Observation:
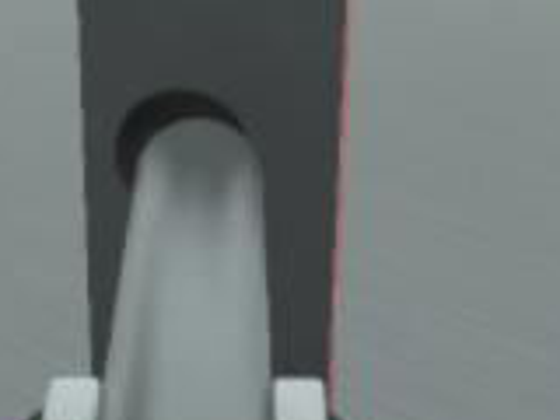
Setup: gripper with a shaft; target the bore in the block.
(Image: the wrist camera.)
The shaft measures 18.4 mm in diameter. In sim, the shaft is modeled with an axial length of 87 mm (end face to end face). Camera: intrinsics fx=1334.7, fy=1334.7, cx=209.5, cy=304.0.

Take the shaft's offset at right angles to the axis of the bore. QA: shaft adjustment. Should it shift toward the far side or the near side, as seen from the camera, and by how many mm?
Far side, 3.9 mm
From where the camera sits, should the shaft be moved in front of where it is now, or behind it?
behind
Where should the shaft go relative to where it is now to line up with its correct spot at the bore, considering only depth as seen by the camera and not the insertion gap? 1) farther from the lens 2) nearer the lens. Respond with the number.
1
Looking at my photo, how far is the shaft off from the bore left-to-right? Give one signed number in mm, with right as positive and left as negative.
+3.6 mm
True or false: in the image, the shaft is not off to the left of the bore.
True
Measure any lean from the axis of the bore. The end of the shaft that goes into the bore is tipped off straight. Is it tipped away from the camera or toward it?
toward
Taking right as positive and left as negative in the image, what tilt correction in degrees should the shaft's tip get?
6.3°
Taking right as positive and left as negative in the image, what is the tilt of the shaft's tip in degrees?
-6.3°
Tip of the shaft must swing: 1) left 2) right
2
